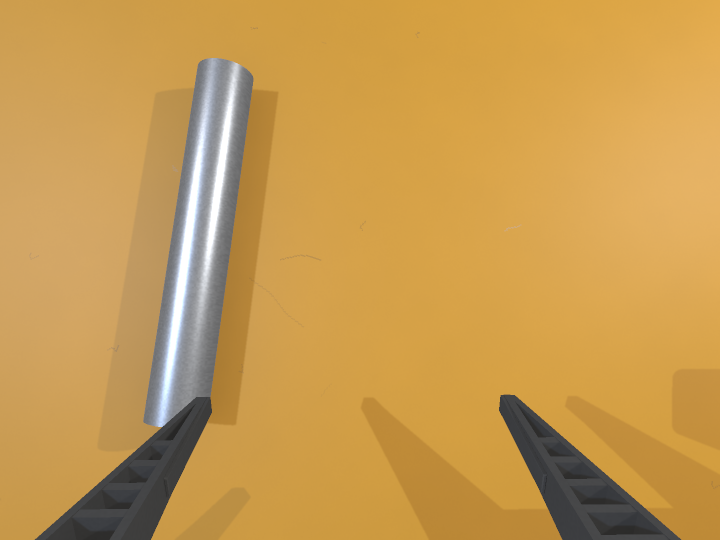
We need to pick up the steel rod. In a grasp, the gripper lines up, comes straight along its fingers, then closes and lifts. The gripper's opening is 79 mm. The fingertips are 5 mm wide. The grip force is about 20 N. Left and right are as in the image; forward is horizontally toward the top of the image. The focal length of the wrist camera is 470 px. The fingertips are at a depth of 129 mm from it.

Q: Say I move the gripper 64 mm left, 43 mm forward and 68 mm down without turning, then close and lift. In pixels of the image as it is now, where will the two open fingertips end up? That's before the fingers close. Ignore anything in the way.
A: [114, 277] and [299, 276]

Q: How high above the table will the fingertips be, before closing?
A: 5 mm

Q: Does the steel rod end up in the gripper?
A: Yes.
